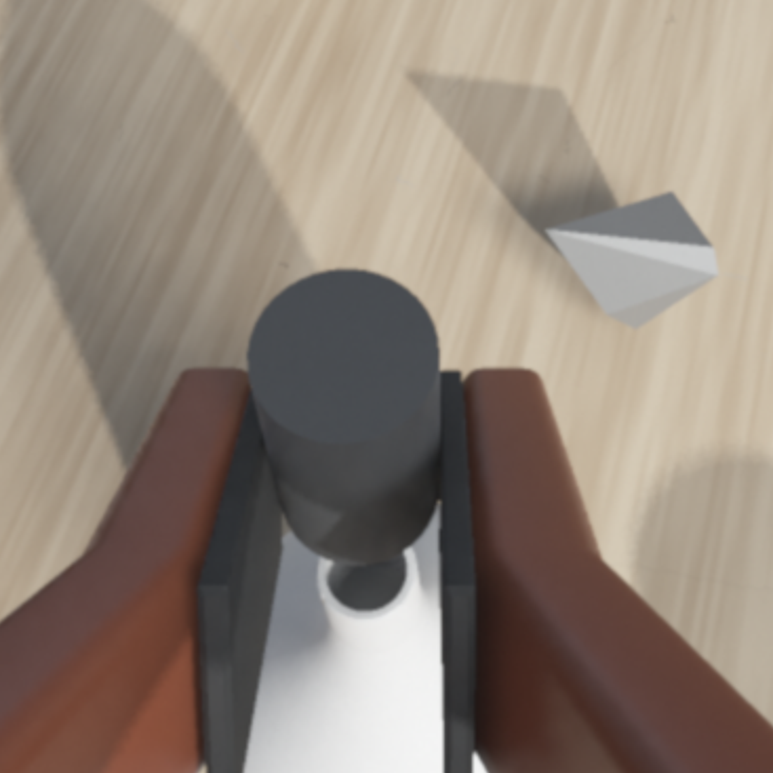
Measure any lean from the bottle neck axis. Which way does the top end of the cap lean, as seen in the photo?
Right

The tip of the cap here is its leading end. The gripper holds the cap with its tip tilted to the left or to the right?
The tip is tilted to the left.

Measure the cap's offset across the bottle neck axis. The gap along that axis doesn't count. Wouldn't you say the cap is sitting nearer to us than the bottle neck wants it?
No

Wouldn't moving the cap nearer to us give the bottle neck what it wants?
Yes

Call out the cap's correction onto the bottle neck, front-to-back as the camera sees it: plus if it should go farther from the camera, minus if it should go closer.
-1 mm

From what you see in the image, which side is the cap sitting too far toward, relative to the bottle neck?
The right

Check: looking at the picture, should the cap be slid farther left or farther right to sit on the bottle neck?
Farther left

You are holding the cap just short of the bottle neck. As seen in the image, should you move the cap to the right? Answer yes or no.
No
